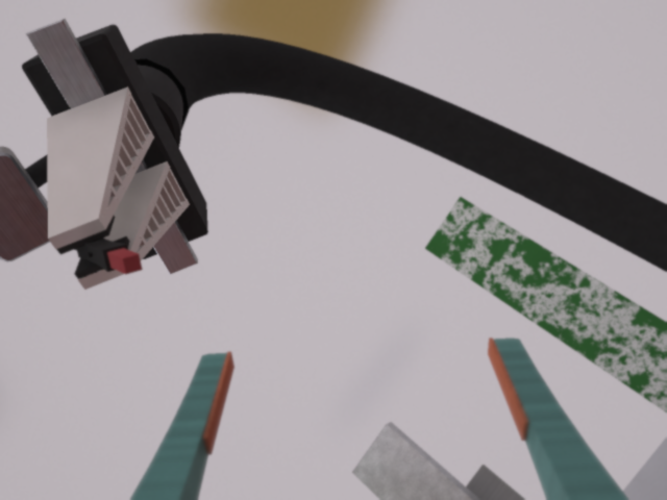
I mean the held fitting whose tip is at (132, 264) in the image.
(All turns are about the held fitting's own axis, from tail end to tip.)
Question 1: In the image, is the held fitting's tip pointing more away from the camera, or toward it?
toward
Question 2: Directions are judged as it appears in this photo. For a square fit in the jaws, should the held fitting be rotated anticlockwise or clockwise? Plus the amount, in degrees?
anticlockwise, 19.4°
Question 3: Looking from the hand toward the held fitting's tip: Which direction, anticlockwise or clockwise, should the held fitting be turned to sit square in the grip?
clockwise
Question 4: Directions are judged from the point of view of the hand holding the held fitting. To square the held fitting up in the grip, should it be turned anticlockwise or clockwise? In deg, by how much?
clockwise, 19.4°
